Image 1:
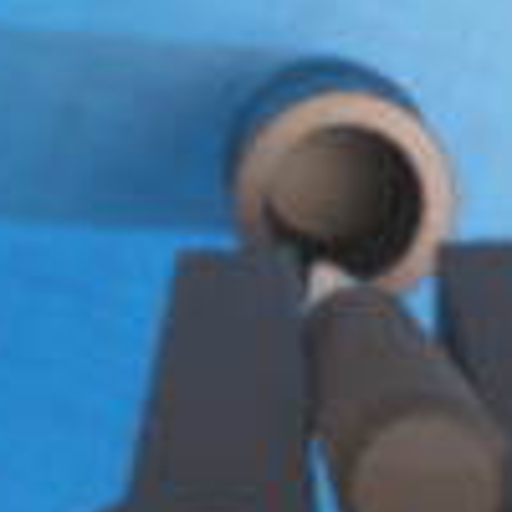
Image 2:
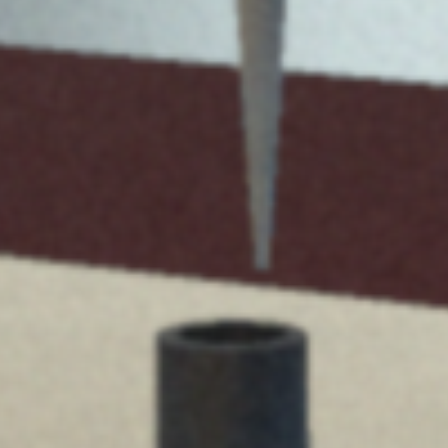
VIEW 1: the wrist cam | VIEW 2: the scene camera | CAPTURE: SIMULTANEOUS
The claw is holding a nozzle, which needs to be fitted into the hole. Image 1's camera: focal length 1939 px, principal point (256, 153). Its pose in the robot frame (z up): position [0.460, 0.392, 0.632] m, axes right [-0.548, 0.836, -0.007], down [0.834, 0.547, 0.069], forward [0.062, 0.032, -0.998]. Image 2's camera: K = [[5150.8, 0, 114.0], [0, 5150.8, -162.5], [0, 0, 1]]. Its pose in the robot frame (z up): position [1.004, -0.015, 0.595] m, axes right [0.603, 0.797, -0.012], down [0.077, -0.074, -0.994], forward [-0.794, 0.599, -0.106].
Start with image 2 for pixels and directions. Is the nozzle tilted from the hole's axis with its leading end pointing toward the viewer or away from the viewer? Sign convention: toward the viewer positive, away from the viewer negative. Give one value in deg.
+2
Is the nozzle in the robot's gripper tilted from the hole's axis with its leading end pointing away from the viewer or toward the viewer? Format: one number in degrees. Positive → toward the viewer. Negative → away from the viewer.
+2
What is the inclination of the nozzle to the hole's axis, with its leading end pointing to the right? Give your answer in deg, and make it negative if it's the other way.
0
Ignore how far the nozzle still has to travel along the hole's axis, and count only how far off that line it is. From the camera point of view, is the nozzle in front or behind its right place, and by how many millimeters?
In front, 4 mm
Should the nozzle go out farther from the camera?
Yes
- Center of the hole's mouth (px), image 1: (344, 203)
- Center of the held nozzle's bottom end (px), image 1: (322, 272)
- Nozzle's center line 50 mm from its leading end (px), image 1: (371, 375)
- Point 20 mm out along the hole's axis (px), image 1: (354, 226)
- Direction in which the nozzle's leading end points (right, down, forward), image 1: [-0.03, -0.06, 1.00]
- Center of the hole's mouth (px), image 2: (231, 333)
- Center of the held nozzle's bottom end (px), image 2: (262, 267)
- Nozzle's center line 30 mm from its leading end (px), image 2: (261, 43)
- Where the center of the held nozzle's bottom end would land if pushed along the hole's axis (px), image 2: (262, 339)
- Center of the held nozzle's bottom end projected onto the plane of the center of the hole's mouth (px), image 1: (319, 258)
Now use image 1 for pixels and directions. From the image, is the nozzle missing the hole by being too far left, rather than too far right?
Yes
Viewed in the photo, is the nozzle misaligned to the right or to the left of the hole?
Left
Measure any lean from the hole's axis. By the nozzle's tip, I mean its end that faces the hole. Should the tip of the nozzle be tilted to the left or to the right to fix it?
The tip should be tilted to the right.
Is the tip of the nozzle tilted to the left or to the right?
The tip is tilted to the left.
